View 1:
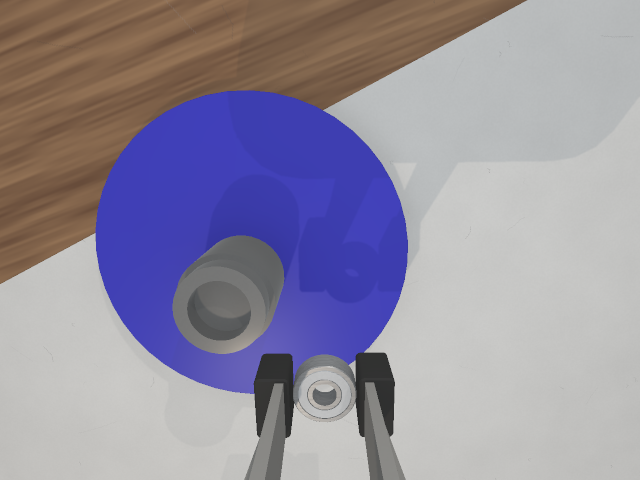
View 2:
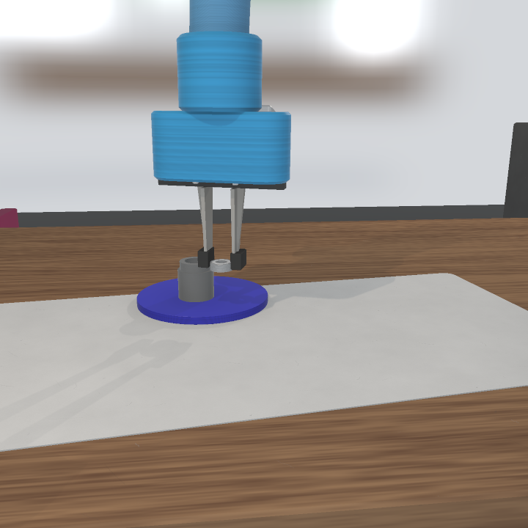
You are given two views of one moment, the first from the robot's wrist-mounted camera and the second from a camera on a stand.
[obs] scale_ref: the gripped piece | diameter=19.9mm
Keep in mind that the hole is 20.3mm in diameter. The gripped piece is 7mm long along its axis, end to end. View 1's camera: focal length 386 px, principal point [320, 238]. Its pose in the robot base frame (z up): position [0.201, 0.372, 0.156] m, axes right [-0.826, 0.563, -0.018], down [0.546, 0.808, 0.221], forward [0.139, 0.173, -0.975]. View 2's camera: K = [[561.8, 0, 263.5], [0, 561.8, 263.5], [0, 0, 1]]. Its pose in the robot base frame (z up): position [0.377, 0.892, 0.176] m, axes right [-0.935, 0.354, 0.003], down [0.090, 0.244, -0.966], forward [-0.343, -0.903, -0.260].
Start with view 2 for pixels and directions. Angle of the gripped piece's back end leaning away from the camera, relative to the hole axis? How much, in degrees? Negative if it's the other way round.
0
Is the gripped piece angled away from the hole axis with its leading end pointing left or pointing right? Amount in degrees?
0°
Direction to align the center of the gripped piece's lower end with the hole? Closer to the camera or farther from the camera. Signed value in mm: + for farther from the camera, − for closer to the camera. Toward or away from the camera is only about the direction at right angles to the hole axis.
34.1
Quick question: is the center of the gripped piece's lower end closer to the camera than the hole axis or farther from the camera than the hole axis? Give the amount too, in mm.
34.1 mm closer
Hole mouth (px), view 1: [219, 311]
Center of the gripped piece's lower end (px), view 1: [324, 382]
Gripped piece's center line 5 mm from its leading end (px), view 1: [324, 391]
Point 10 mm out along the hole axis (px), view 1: [209, 325]
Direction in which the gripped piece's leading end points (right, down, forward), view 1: [0.02, -0.22, 0.98]
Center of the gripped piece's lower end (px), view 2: [221, 269]
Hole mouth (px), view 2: [195, 260]
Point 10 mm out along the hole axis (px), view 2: [195, 250]
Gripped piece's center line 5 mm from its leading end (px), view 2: [221, 263]
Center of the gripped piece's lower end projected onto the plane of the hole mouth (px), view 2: [221, 269]
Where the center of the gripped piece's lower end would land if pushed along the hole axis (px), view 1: [324, 381]
